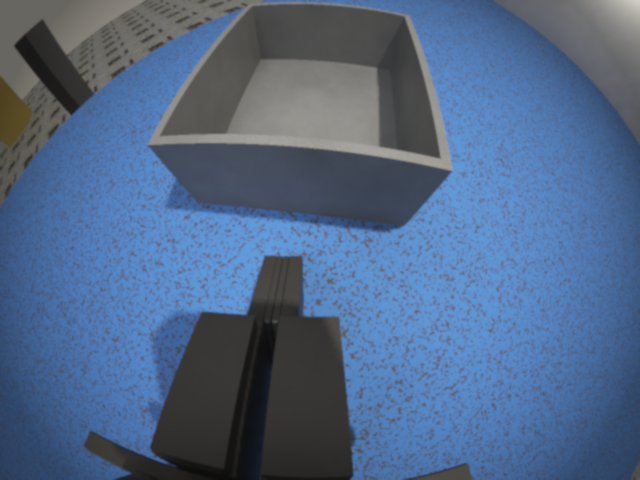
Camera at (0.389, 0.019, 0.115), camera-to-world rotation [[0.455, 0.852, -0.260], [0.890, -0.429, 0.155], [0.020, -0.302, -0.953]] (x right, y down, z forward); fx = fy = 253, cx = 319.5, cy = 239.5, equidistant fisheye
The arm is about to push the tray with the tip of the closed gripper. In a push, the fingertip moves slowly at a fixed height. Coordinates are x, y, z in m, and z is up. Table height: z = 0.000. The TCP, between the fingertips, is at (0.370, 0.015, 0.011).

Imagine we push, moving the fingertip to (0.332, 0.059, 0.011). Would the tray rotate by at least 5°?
Yes.
